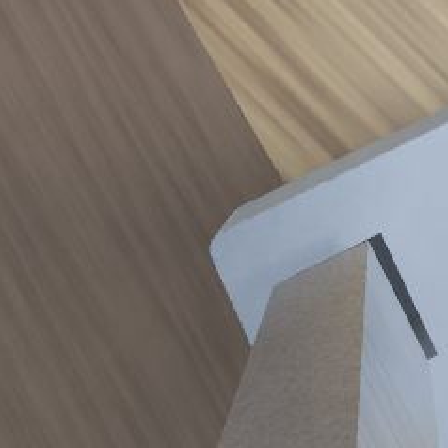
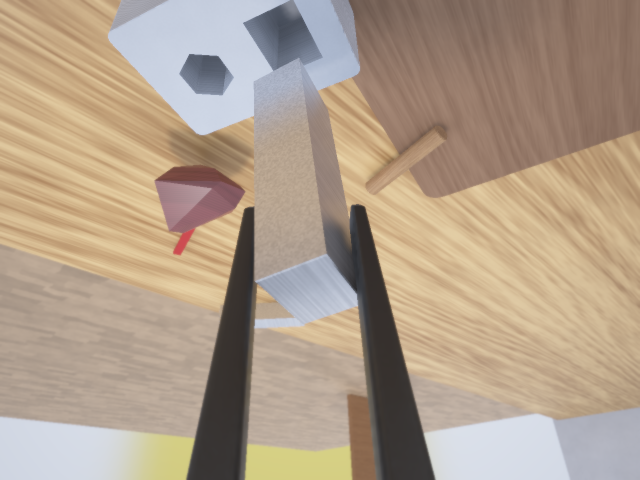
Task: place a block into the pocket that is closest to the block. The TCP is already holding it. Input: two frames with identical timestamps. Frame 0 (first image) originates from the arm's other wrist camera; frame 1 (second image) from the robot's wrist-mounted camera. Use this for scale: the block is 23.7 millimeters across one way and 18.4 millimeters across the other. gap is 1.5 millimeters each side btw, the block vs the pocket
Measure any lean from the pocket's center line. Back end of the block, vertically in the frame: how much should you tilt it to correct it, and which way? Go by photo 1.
8°, up
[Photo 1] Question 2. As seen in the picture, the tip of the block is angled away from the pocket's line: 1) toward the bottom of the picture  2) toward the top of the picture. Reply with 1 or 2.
2
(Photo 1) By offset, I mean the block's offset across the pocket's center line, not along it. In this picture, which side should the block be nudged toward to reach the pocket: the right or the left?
It should be nudged toward the right.
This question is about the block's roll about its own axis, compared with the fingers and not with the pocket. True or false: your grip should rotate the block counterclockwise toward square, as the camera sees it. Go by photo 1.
False
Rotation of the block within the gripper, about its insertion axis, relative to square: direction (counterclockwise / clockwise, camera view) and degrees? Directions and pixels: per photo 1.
counterclockwise, 26°
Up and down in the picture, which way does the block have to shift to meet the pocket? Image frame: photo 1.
Down
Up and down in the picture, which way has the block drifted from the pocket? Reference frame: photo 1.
Up
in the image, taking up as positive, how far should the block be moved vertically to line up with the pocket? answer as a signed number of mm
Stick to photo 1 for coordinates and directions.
-5.1 mm
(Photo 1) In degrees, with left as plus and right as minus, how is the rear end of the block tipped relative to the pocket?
+4°
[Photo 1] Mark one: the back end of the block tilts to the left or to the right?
left
